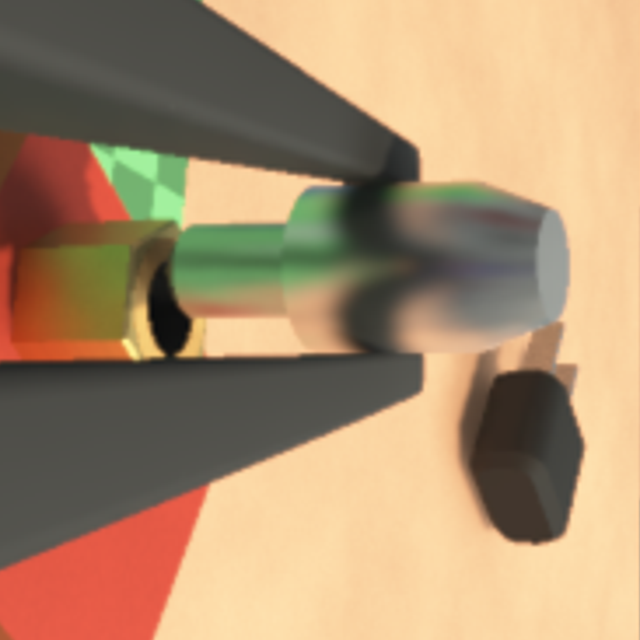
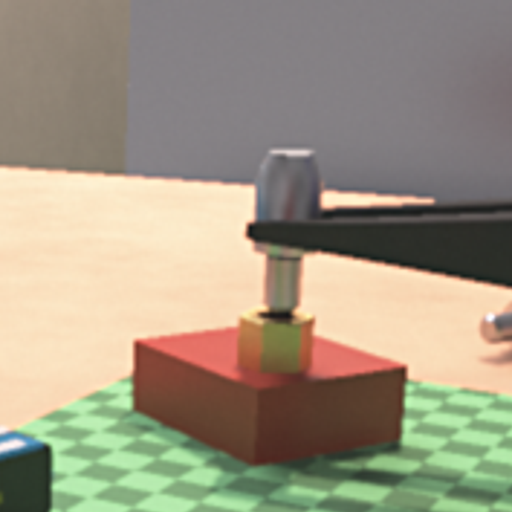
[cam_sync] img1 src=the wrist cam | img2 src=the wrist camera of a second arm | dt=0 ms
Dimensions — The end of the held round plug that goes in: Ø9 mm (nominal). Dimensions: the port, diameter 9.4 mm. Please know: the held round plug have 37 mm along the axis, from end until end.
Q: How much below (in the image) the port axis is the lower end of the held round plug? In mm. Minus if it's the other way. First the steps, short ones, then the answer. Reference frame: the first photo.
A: Tip at (183, 271), port at (170, 308)
Gap along the axis ≈ 2.2 mm
Pushed straight in, it lands at (162, 271)
Its miss has a component of 37.3 px up in the image
Scale that way ≈ 10.41 px/mm
Offset = 37.3 / 10.41 = 3.6 mm
=> -3.6
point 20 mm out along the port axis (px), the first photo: (362, 303)
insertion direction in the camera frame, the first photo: [-0.95, 0.03, 0.31]
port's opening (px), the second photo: (277, 315)
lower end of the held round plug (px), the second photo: (281, 309)
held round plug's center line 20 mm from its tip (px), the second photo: (286, 225)
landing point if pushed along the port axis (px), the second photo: (280, 319)
